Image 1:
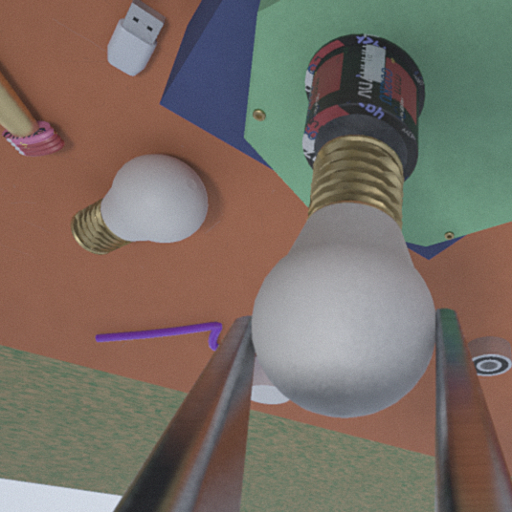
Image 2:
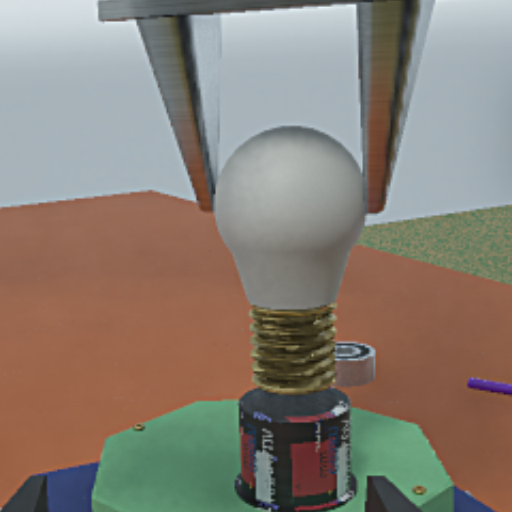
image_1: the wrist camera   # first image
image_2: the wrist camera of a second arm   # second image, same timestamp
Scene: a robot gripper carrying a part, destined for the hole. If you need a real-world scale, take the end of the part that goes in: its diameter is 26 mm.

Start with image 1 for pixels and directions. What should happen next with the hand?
It's lined up and straight, so push it straight in.
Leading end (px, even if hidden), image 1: (359, 168)
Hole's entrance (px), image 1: (361, 153)
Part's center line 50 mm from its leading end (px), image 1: (347, 313)
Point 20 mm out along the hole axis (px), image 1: (357, 203)
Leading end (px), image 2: (293, 381)
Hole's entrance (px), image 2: (294, 400)
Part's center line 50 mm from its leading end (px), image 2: (290, 217)
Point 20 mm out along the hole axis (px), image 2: (292, 337)
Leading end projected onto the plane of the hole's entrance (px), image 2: (294, 400)
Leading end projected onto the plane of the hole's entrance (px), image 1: (360, 153)
